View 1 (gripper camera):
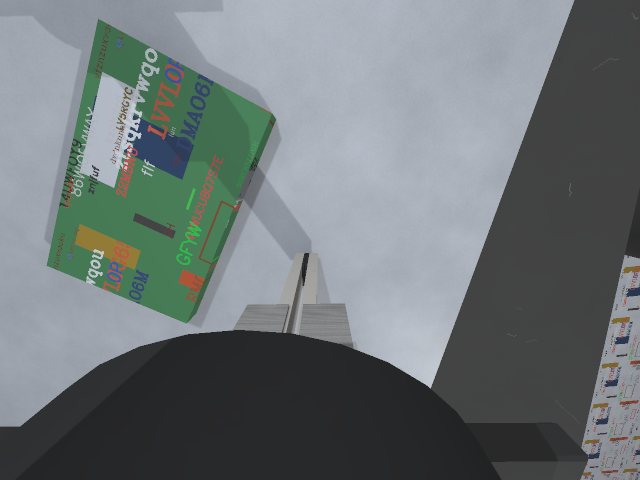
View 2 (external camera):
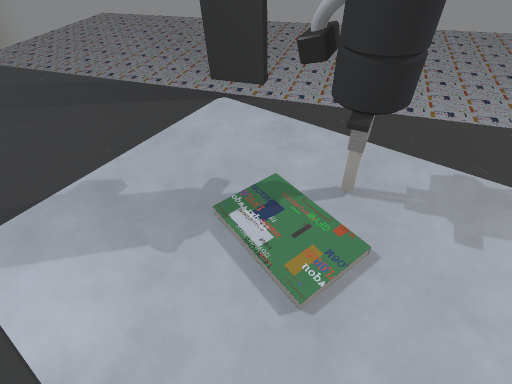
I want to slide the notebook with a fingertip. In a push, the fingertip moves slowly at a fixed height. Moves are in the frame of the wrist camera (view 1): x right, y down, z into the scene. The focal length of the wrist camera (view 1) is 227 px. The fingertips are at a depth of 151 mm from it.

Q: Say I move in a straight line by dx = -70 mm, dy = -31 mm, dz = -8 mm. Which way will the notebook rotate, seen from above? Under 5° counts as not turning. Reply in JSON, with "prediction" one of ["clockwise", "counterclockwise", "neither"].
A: {"prediction": "neither"}

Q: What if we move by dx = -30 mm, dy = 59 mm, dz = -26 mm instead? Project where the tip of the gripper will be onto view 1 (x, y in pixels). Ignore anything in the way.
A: (250, 374)
